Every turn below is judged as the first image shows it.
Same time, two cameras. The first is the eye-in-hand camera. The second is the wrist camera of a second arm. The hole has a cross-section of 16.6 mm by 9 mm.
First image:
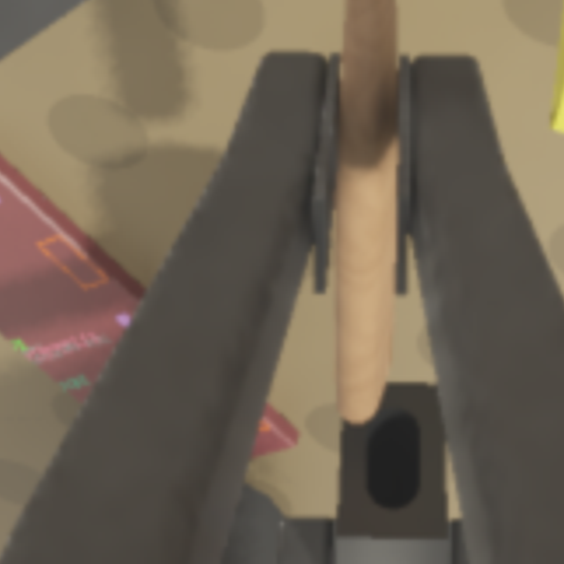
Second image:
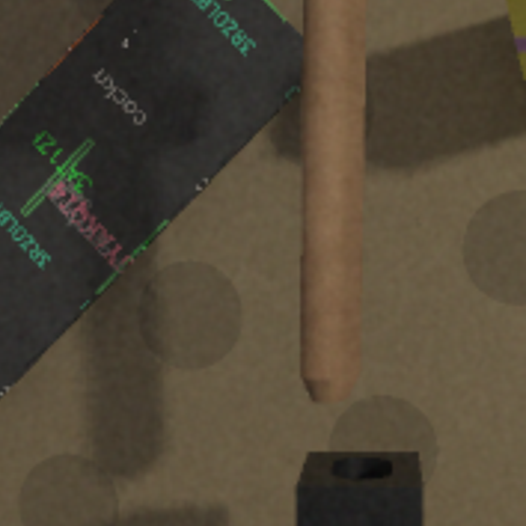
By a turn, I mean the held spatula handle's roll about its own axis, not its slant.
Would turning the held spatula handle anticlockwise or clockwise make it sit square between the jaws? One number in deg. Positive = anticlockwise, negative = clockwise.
16
